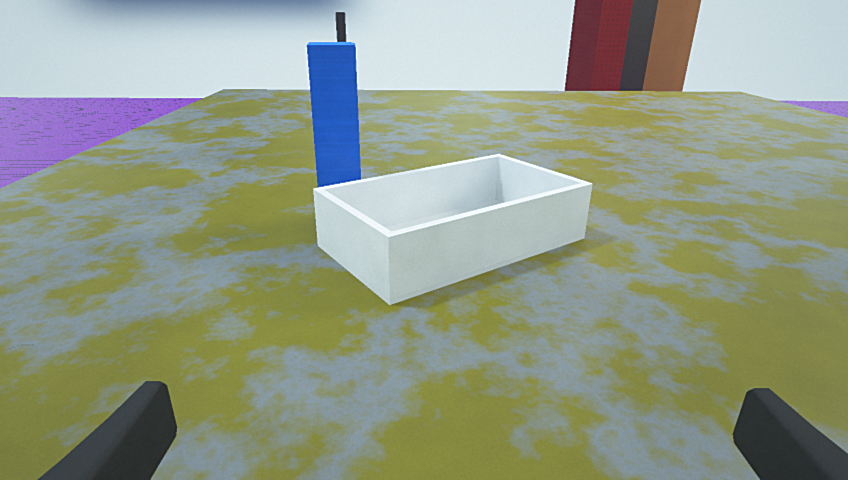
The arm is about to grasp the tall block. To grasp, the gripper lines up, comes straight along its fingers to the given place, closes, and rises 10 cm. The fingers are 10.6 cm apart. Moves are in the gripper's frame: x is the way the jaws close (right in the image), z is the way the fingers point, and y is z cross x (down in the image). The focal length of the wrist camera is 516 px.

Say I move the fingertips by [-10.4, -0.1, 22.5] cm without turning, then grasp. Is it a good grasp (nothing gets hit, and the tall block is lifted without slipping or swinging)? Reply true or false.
false

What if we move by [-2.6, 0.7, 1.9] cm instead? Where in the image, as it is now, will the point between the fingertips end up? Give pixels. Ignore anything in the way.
[333, 375]

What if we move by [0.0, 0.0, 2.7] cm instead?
[449, 329]

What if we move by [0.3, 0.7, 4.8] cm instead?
[456, 308]
